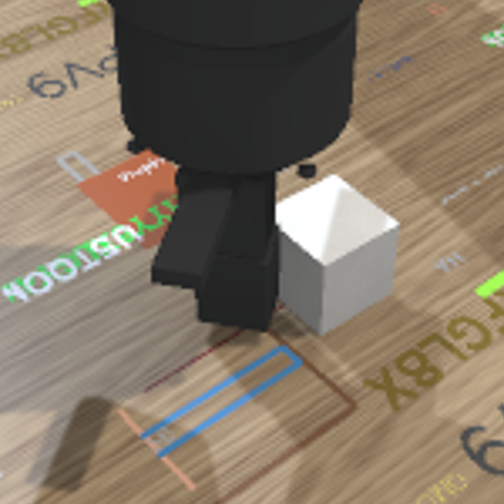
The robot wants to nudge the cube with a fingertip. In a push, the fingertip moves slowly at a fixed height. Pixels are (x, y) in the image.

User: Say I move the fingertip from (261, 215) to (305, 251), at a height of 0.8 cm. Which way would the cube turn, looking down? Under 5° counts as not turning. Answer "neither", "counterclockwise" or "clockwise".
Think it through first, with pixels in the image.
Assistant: In the image, it goes mostly right.
The center of mass is at (327, 253). Projected to the push's height, it's at (326, 269).
The push's line passes through the center of mass.
Pushing right, through the center of mass, slides it with almost no turn.
Answer: neither
